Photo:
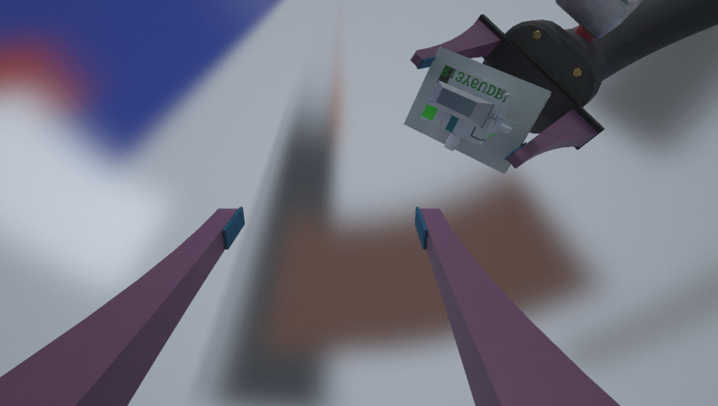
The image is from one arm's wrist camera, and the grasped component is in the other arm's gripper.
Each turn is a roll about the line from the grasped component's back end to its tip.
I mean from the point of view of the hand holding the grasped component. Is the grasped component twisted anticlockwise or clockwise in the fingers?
Clockwise
